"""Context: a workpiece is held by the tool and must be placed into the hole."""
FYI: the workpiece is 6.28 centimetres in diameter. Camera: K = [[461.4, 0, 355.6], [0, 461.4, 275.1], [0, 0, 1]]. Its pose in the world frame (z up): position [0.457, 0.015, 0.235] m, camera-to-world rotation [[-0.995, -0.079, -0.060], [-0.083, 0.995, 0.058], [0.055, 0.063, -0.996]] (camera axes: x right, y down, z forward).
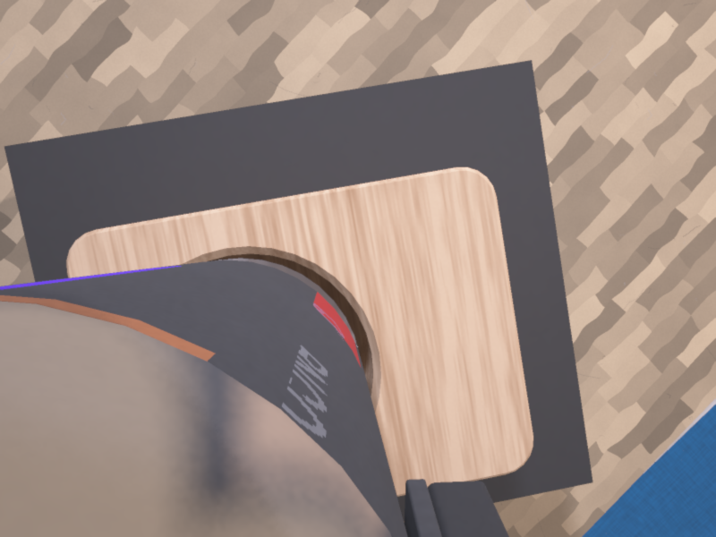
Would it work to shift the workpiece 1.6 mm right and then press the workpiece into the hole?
Yes. It's already straight, so go ahead.
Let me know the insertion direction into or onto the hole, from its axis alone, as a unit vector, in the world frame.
[0.00, 0.00, -1.00]
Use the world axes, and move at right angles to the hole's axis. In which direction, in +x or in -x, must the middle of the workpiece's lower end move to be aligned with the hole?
-x
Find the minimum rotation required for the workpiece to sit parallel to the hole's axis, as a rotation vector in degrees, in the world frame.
[0, 0, 0]
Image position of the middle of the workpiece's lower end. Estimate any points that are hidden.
(244, 375)
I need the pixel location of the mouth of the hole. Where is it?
(250, 377)
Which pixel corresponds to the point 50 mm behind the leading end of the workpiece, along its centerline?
(185, 462)
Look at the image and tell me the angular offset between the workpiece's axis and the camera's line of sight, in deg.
19 deg
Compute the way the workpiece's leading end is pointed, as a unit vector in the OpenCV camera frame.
[-0.05, -0.06, 1.00]
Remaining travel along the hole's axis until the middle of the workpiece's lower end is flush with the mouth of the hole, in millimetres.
1.1 mm
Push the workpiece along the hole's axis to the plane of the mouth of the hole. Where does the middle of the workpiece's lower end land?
(244, 374)
